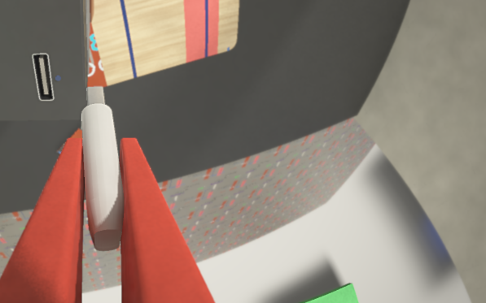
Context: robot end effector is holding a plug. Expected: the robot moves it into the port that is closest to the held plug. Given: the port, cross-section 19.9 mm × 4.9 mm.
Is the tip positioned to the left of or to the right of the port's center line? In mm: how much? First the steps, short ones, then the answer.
Tip at (95, 110), port at (43, 78)
Gap along the axis ≈ 17.3 mm
Pushed straight in, it lands at (94, 77)
Its miss has a component of 50.7 px to the right
Scale that way ≈ 2.83 px/mm
Offset = 50.7 / 2.83 = 17.9 mm
So: 17.9 mm right

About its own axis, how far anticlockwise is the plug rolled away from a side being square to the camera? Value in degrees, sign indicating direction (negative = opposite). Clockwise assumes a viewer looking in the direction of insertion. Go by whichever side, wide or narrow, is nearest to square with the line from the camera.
-3

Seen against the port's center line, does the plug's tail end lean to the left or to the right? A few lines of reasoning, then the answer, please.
Tip at (95, 110)
30 mm back along its center line: (103, 198)
If it were straight, that would be at (96, 195)
The difference has a component of 7.8 px to the right
At about 4.15 px/mm, that's 7.8 / 4.15 = 1.9 mm
Its tail end leans asin(1.9 / 30) = 4° that way, so its tip points to the left
So: right

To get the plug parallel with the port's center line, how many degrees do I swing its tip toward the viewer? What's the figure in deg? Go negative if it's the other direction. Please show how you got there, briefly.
Tip at (95, 110)
30 mm back along its center line: (103, 198)
If it were straight, that would be at (96, 195)
The difference has a component of 3.4 px away from the viewer
At about 2.18 px/mm, that's 3.4 / 2.18 = 1.6 mm
Its tail end leans asin(1.6 / 30) = 3° that way, so its tip points toward the viewer
So: -3
